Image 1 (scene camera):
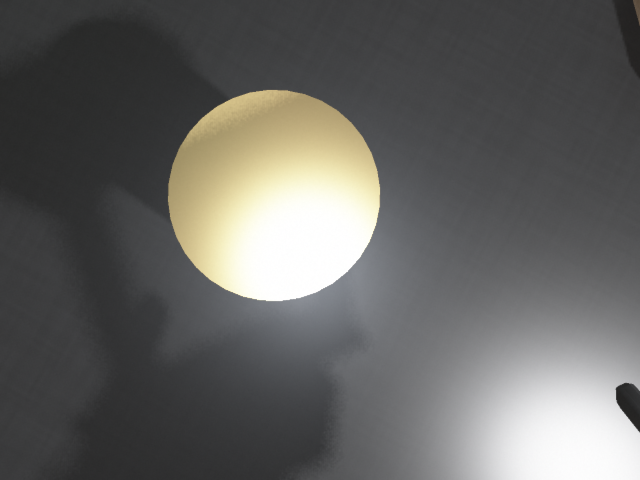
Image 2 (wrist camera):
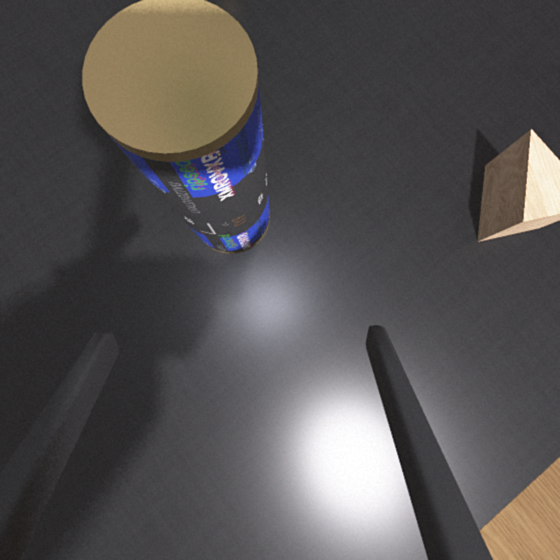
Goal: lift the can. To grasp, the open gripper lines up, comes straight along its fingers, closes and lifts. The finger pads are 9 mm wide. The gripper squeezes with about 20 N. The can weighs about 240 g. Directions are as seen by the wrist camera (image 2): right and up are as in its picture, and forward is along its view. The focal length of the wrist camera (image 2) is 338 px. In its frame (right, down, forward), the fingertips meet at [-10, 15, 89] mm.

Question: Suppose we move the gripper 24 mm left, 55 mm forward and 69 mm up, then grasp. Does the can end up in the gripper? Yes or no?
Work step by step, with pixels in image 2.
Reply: Open fingertips: [122, 155] and [277, 152]
Their height above the table: 91 mm
Way in: clear.
The fingers overlap it by 37 mm from their tips.
Width at the pads: 52 mm
Once gripped, the pads press on it about 5° from head-on.
Weight: about 240 g
Center of mass: [213, 172]
The pads can hold that.
Answer: Yes

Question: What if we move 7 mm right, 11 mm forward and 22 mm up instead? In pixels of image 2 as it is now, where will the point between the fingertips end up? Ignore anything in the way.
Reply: [269, 257]

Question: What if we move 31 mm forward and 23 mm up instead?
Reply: [251, 259]

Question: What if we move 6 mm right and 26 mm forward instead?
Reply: [269, 325]

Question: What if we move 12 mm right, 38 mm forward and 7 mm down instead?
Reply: [286, 338]

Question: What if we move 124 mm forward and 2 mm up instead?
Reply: [263, 300]

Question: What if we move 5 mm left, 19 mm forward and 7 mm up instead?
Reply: [234, 306]

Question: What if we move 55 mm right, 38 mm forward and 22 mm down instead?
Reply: [399, 380]
